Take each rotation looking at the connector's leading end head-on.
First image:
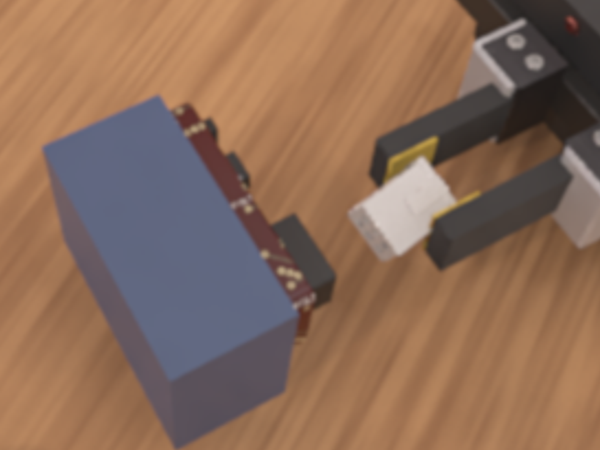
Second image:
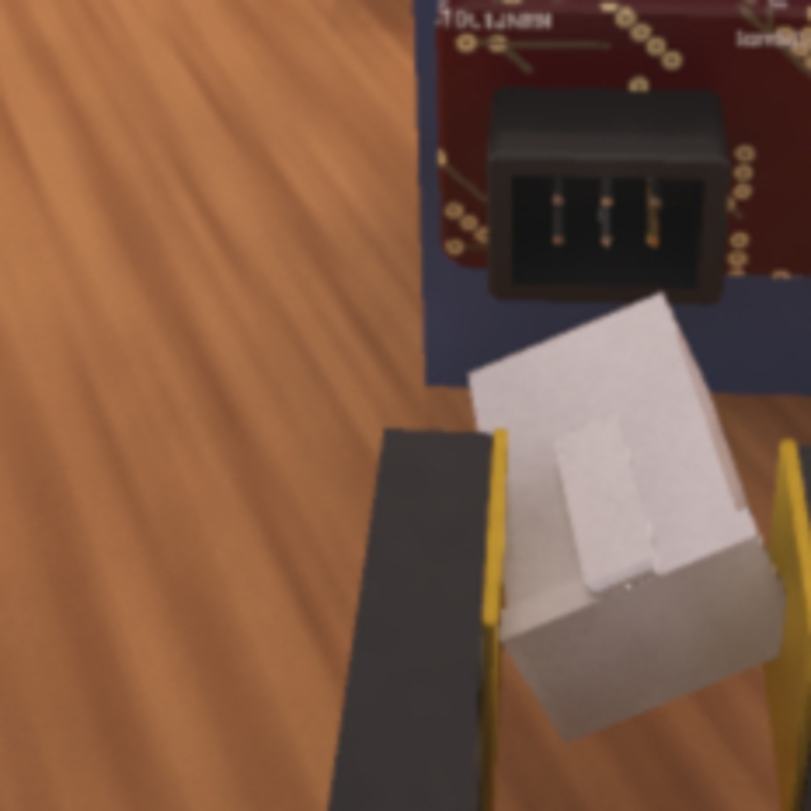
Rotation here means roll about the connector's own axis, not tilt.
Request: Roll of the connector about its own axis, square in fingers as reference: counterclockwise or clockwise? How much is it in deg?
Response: clockwise, 22.7 degrees
